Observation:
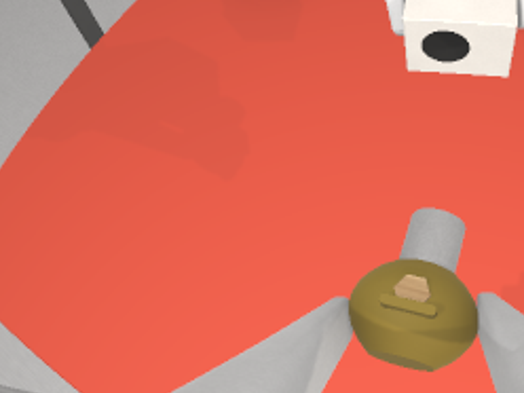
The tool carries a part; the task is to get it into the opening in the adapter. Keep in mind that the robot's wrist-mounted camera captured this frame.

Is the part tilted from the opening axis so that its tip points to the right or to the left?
Right
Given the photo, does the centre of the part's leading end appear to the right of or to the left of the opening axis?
Right
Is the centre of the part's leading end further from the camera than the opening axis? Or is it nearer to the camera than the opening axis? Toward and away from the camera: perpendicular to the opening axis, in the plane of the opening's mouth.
Further
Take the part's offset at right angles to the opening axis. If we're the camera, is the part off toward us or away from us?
away from us
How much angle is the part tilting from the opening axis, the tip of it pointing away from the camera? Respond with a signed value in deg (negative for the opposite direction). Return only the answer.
4
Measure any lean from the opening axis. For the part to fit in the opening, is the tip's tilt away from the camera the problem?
Yes
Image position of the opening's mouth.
x=445, y=47
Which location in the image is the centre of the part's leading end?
x=439, y=221
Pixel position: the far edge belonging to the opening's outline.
x=444, y=62
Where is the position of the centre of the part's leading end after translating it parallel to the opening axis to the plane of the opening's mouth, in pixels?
x=452, y=54
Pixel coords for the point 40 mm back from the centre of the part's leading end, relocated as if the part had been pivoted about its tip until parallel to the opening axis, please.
x=427, y=356
